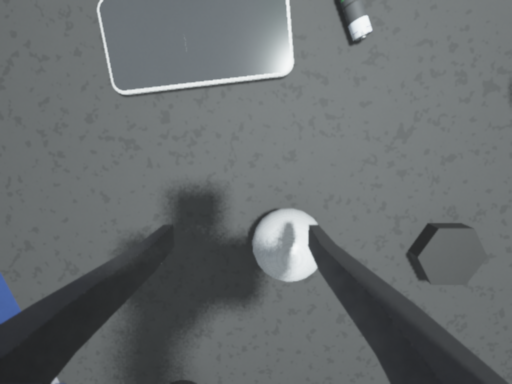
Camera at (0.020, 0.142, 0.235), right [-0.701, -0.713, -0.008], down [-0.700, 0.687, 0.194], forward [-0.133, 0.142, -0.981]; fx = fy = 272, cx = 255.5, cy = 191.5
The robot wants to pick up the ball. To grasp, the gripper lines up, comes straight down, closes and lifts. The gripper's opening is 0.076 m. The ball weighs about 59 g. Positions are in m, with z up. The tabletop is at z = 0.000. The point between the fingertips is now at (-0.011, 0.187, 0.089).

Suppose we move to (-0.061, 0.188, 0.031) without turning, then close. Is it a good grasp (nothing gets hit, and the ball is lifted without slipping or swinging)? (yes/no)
yes

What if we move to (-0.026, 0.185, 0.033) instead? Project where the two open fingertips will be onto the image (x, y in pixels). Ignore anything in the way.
(211, 221) and (310, 221)

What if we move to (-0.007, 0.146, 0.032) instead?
(229, 169) and (331, 168)

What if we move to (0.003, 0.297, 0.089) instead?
(35, 338) and (158, 339)

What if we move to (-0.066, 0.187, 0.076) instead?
(243, 286) and (362, 286)

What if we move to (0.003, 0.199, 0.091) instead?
(138, 234) and (274, 234)

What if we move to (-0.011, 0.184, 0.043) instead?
(195, 211) and (299, 210)

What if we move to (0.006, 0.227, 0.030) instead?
(145, 228) and (241, 228)

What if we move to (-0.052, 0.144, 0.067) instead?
(275, 222) and (393, 222)
